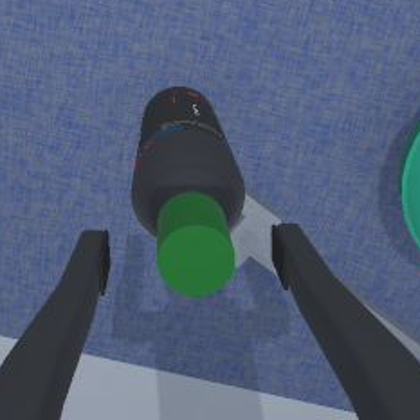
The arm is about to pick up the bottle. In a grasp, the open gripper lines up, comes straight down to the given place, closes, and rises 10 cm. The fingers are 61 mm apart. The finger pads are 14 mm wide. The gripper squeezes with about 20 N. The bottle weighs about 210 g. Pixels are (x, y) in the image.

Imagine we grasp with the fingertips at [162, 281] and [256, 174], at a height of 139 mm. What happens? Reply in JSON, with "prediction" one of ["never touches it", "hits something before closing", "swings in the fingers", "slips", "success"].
{"prediction": "success"}
